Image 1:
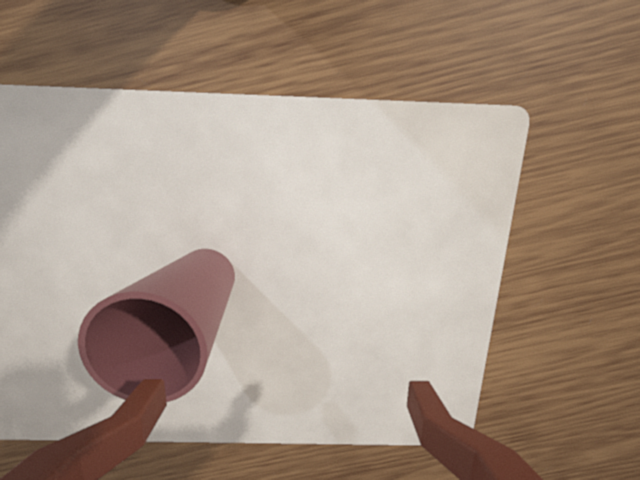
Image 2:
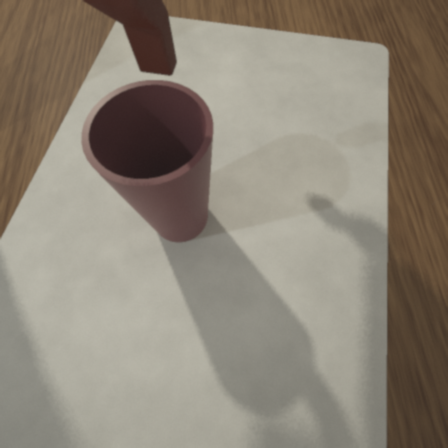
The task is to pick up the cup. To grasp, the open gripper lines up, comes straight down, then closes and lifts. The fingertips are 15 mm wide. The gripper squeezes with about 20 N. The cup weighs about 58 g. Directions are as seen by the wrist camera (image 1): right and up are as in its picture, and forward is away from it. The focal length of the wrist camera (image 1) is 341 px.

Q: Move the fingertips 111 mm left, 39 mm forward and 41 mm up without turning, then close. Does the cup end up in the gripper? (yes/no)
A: no
